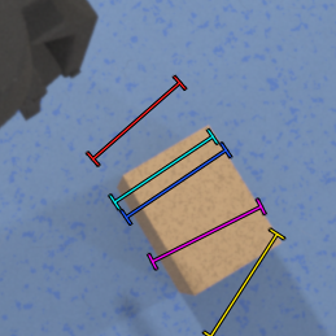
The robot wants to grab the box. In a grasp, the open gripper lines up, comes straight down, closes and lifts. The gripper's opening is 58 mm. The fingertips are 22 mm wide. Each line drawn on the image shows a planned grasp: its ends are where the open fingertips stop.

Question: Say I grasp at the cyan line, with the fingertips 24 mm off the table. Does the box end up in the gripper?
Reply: Yes.
